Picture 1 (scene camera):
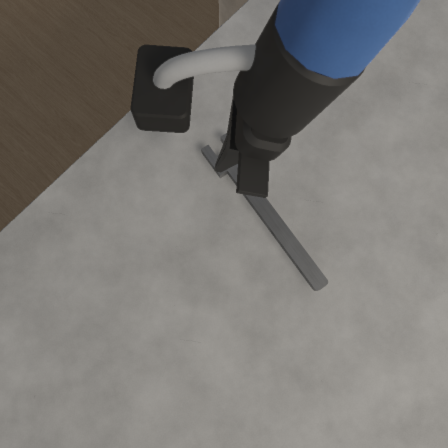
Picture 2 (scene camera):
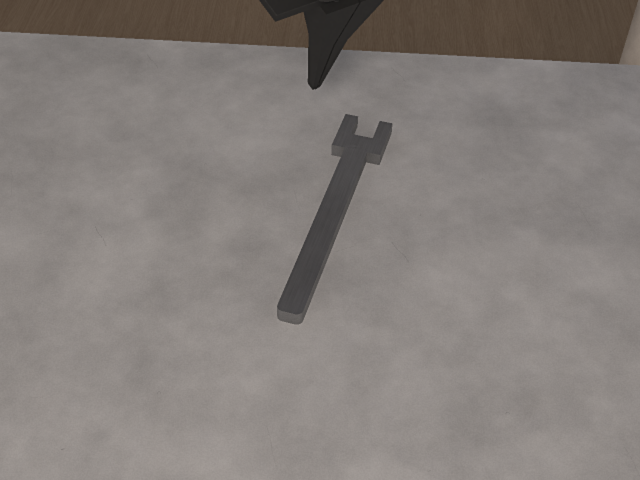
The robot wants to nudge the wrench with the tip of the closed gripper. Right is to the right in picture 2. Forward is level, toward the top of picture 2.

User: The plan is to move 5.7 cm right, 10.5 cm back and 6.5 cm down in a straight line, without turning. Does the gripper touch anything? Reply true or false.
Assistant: false
